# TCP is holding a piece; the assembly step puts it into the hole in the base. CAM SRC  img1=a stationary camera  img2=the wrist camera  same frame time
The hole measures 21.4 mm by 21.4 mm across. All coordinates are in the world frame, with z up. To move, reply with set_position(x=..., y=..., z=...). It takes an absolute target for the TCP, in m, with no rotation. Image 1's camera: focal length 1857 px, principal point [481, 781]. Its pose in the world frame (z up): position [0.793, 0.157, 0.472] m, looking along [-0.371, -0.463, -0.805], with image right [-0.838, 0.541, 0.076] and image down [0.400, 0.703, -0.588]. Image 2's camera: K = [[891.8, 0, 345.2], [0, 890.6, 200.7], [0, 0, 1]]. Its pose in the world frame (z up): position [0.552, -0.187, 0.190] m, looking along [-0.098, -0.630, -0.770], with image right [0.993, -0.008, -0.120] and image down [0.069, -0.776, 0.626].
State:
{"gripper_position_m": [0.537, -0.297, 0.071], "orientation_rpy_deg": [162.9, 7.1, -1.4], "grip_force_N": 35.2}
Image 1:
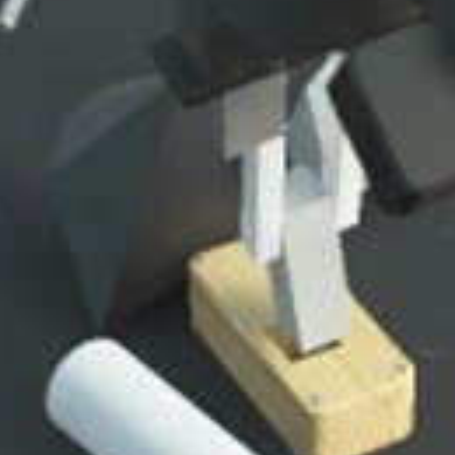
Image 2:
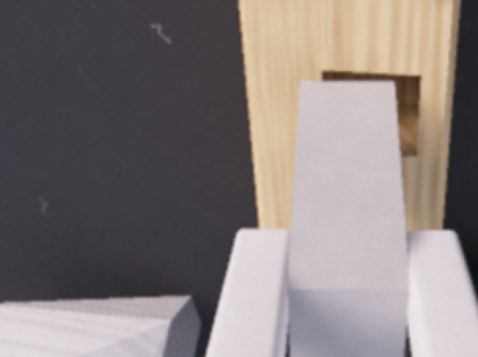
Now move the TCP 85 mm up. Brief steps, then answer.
Now at [0.537, -0.297, 0.071]
Move by [0.000, 0.000, 0.085]
x: 0.537 + 0.000 = 0.537
y: -0.297 + 0.000 = -0.297
z: 0.071 + 0.085 = 0.156
Answer: set_position(x=0.537, y=-0.297, z=0.156)
